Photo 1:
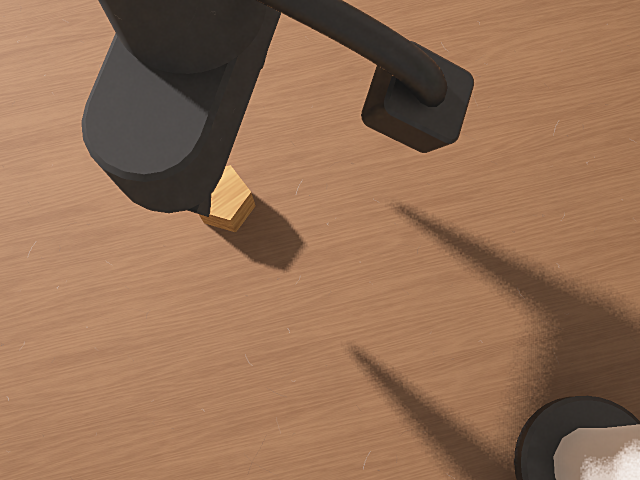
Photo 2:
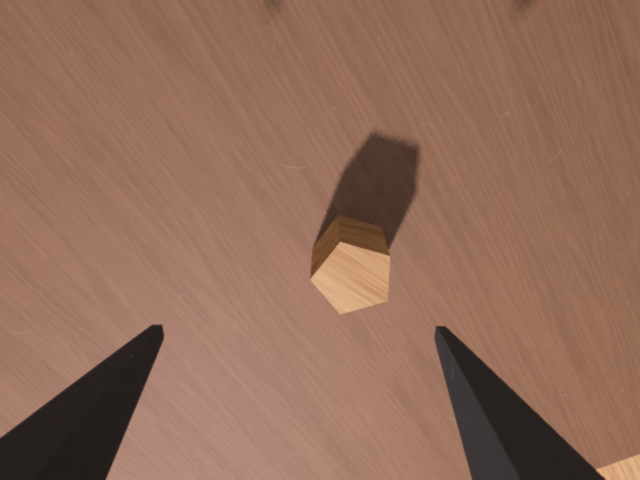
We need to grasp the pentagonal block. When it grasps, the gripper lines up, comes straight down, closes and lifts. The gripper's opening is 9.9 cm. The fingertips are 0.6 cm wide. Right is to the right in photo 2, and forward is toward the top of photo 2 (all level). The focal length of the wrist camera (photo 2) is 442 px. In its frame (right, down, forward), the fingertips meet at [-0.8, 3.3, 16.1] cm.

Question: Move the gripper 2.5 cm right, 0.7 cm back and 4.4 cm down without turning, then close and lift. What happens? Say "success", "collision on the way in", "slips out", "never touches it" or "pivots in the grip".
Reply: never touches it

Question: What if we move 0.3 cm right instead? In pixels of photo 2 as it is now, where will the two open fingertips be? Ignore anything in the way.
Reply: [171, 330] and [443, 331]

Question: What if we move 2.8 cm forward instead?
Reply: [151, 263] and [443, 264]
